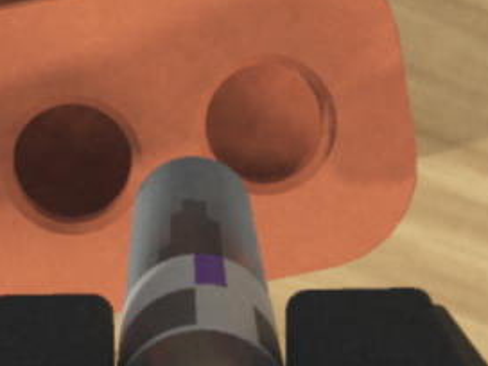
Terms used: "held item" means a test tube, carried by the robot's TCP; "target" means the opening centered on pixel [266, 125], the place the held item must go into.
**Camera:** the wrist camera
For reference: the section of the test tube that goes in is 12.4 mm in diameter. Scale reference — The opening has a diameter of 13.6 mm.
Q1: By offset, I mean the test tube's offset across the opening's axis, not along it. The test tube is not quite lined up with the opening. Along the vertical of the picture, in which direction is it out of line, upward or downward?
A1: Downward
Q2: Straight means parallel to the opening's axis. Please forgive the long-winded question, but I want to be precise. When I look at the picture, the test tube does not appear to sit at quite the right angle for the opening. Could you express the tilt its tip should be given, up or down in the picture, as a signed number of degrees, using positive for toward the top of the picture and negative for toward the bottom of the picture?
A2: -4°
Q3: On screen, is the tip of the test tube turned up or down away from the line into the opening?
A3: up
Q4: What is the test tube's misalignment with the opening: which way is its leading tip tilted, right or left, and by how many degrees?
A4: Right, 3 degrees
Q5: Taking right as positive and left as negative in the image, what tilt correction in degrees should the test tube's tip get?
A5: -3°
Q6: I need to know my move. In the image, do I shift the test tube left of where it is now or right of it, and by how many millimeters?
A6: Right of it, 9.1 mm
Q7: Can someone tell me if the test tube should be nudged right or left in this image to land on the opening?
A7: It should be nudged right.
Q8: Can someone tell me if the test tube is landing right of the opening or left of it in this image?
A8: It's landing left of it.
